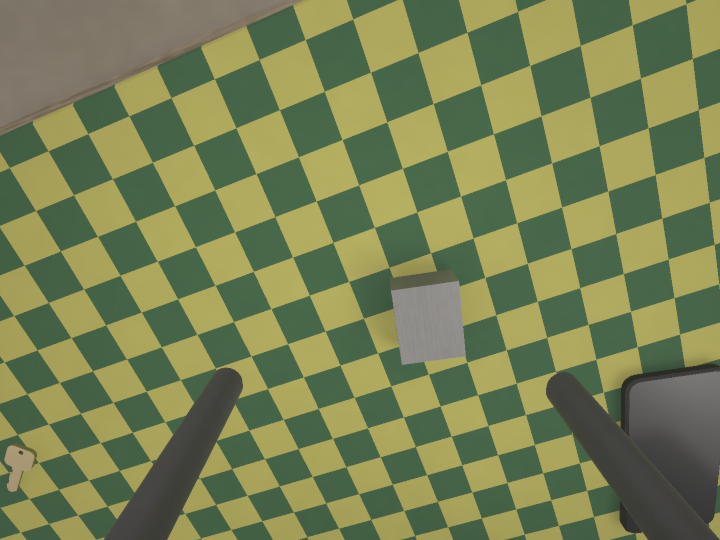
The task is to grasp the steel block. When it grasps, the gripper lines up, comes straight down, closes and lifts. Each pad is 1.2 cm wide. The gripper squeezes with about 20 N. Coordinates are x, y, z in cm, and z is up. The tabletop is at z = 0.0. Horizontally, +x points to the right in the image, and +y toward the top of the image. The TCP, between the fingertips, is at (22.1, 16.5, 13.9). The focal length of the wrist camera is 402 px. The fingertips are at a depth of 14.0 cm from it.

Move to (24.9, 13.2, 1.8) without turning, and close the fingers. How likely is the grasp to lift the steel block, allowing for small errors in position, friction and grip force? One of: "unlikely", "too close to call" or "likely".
likely

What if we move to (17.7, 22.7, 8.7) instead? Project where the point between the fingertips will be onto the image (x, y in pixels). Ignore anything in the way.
(286, 186)

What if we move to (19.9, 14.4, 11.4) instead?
(336, 392)
